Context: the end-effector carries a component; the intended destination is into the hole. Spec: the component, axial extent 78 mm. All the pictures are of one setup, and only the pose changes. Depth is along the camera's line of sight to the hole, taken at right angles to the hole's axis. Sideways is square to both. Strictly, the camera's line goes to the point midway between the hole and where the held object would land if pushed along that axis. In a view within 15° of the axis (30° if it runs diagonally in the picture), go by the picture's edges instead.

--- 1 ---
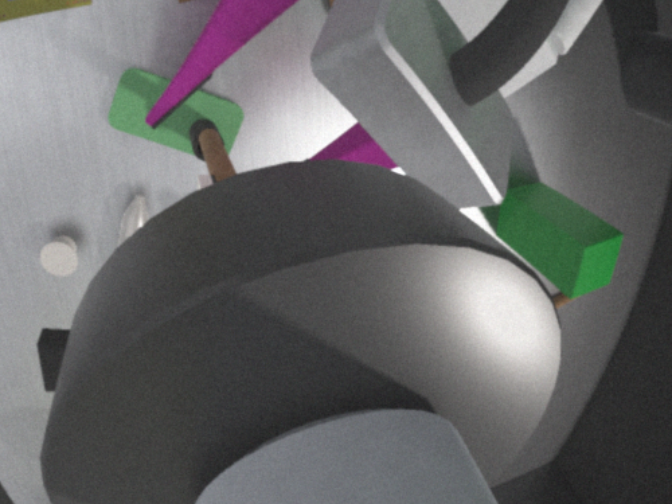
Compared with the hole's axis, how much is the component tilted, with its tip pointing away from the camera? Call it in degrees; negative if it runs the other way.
0
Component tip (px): x=209, y=138
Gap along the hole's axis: 0.5 mm

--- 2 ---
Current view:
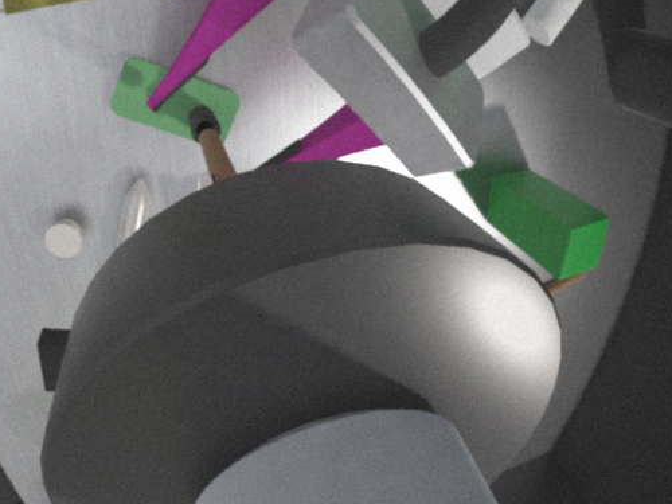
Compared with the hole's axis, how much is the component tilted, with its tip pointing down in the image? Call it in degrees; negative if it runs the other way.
0
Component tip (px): x=209, y=138
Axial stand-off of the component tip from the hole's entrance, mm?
Unclear from nearly end-on: about 11 to 38 mm. A side view would help.

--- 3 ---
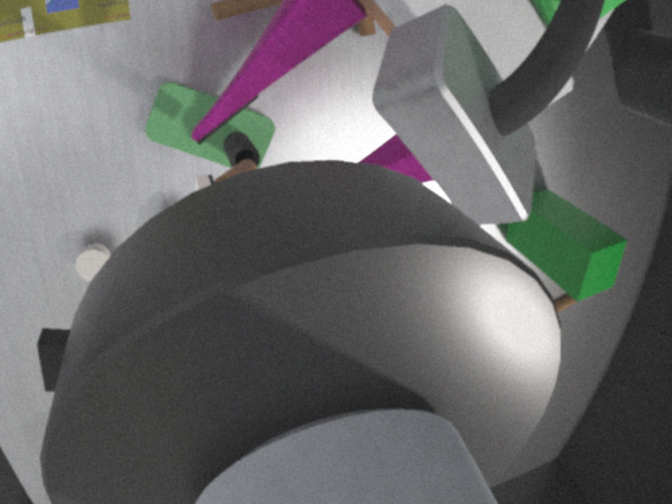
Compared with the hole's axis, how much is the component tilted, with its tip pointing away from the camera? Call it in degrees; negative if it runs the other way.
19
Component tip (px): x=247, y=169
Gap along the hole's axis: 12.5 mm

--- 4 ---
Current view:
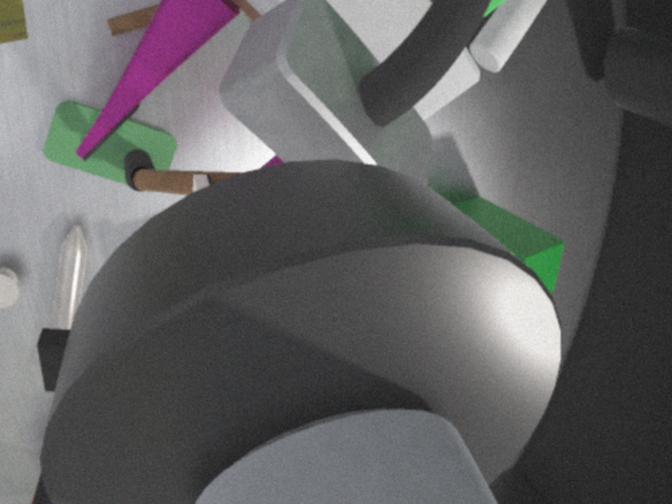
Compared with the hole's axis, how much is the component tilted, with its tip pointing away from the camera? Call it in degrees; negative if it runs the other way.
8
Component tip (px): x=143, y=179
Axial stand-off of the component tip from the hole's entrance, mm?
Unclear at this size: about 6 to 32 mm. A closer look would help.

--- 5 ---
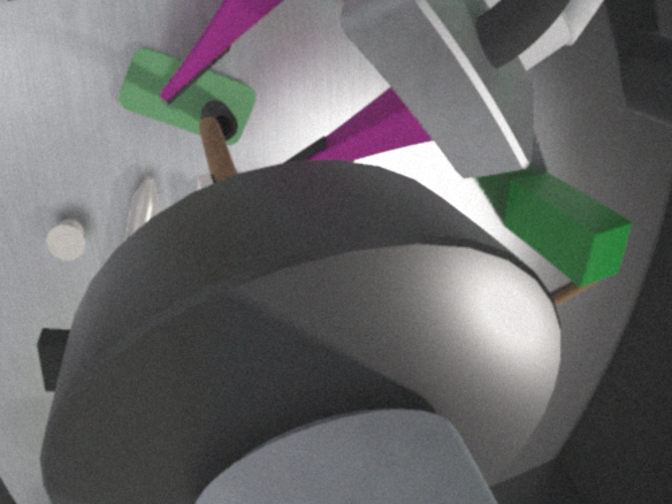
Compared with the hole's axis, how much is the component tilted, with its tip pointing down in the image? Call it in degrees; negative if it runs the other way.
-5
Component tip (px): x=208, y=126
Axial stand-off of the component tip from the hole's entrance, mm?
Unclear at this size: about 0 to 20 mm. A closer look would help.
